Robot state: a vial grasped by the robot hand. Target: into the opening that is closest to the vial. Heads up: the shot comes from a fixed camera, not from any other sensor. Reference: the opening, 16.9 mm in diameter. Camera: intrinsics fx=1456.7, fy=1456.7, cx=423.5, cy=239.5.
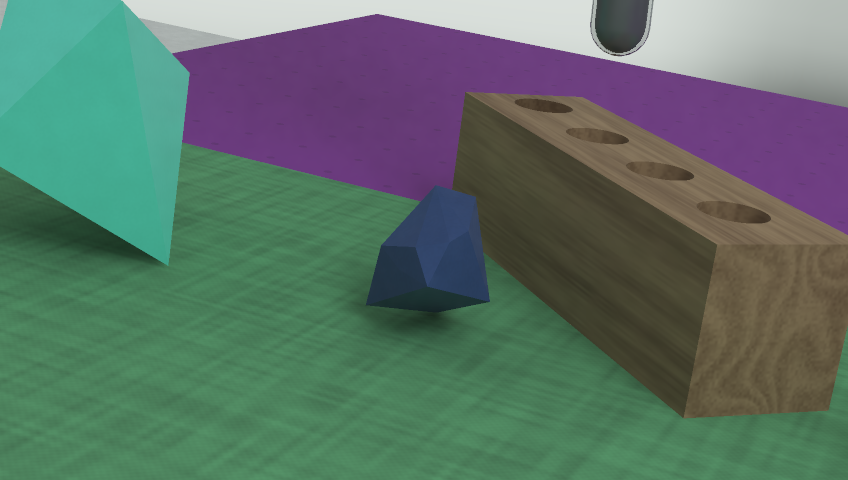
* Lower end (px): [616, 55]
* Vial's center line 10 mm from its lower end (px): [621, 17]
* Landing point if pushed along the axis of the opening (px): [603, 132]
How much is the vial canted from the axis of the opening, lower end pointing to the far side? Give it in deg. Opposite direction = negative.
0
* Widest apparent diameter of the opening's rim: 63 px
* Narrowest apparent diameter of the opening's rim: 13 px
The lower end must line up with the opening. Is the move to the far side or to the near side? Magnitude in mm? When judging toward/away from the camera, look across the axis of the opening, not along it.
Near side, 6.1 mm
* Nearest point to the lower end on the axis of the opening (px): [610, 58]
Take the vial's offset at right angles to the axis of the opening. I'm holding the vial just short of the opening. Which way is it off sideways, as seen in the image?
Right.
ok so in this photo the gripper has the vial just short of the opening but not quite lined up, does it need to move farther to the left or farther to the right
farther to the left
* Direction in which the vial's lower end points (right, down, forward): [-0.08, 0.95, 0.29]
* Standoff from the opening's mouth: 21.1 mm
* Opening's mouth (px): [597, 135]
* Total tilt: 3°
